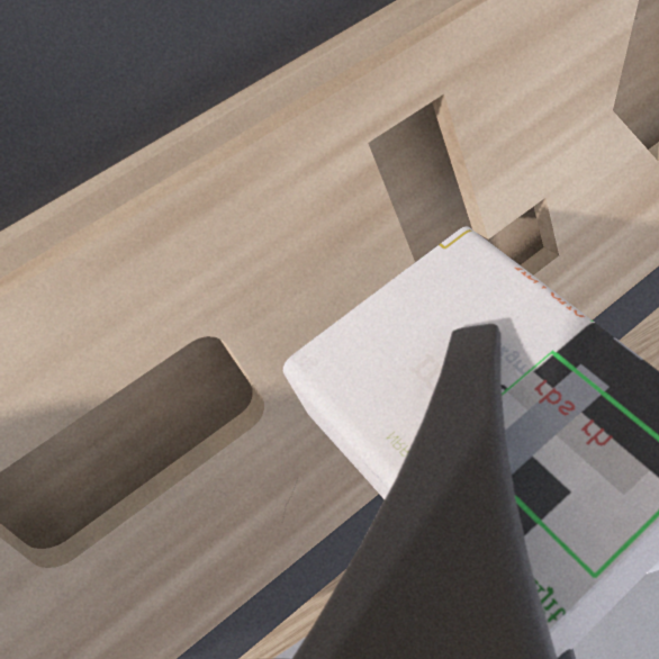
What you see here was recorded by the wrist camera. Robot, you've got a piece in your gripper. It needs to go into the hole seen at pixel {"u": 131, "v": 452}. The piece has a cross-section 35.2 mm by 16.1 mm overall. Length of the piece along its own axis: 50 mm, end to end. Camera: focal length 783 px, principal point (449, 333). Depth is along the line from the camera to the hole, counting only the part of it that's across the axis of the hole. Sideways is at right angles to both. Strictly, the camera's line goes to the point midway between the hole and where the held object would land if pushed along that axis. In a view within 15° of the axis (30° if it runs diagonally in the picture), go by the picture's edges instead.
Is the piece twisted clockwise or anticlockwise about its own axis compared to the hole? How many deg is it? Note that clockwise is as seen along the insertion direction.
anticlockwise, 1.2°
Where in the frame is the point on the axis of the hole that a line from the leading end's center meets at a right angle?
(151, 486)
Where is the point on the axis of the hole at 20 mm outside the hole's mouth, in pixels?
(182, 538)
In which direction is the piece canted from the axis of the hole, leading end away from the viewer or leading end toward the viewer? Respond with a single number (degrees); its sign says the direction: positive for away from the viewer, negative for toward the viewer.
-13.1
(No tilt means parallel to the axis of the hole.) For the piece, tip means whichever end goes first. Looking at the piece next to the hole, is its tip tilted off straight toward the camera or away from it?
Its tip is tilted off toward the camera.
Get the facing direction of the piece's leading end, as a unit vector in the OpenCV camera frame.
[-0.65, -0.57, 0.51]
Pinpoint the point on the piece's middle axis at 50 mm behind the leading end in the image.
(644, 557)
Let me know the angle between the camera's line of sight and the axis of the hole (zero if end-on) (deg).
38.3°
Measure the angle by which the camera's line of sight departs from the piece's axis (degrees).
55.7°
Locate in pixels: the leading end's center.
(389, 321)
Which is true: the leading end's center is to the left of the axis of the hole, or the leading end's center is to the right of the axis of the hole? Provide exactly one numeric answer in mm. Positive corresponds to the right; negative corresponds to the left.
+40.0
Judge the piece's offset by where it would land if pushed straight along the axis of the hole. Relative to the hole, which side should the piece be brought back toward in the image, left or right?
Left
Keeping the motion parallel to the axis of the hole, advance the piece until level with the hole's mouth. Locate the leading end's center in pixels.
(360, 298)
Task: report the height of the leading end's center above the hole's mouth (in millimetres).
8.5 mm
